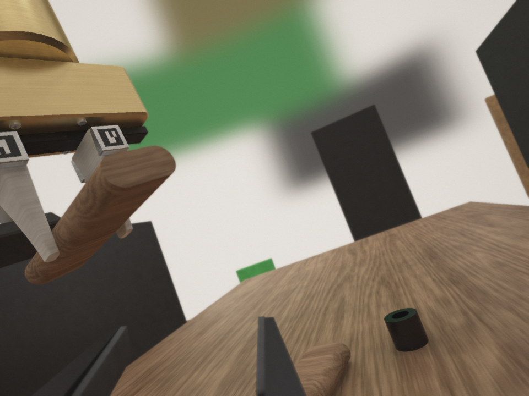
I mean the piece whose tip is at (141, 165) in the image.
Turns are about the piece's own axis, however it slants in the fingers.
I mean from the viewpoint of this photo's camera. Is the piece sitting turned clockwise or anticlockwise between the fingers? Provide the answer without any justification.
Anticlockwise
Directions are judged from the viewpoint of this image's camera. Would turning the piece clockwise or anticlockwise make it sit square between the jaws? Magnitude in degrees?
5° clockwise
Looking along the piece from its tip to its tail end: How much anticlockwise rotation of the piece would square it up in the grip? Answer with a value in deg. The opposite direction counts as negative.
-5
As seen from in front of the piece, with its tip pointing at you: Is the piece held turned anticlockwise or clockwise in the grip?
Anticlockwise
